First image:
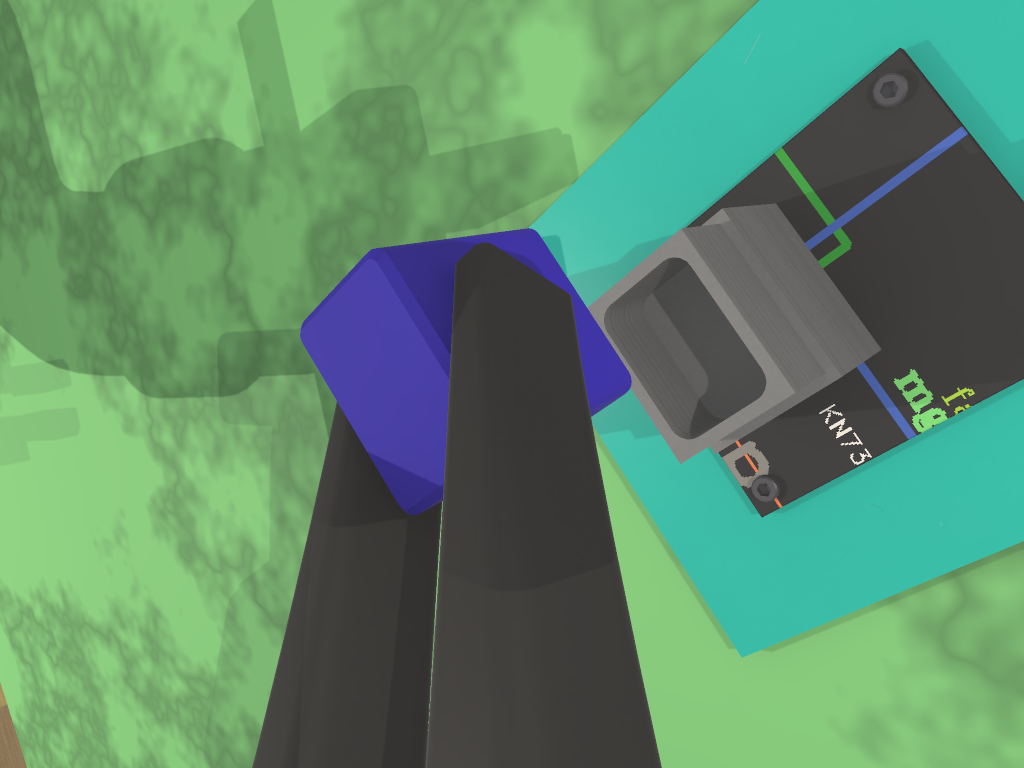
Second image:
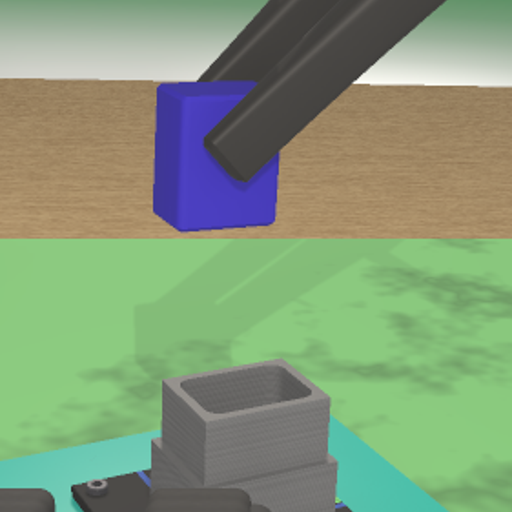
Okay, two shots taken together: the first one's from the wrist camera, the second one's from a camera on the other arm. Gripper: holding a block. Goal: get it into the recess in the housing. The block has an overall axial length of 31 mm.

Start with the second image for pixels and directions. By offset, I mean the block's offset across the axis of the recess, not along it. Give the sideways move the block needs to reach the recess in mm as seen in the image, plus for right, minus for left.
+9.0 mm
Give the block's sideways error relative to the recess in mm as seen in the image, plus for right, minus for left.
-9.0 mm
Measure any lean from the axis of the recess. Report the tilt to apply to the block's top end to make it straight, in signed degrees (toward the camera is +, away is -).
+2°
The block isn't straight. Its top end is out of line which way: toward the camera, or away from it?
away
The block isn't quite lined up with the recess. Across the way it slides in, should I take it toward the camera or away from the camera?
toward
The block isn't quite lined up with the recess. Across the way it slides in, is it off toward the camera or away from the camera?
away
